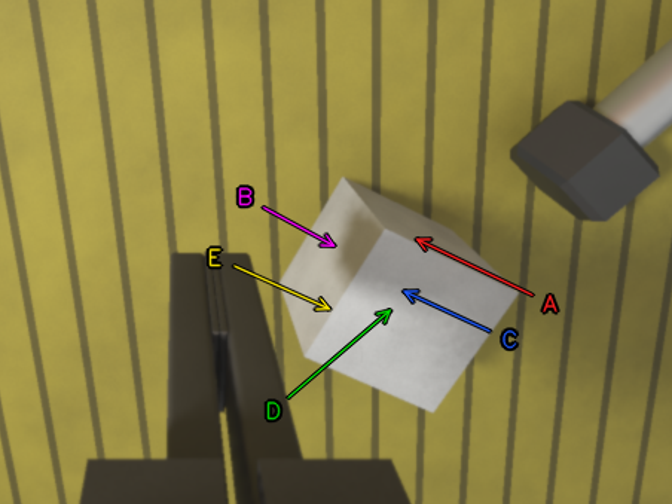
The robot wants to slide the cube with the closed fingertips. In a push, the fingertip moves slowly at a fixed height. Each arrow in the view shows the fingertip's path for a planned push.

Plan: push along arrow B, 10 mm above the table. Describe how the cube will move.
It slides along with almost no turn.

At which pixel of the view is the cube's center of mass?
(385, 287)

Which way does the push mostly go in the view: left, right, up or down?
right
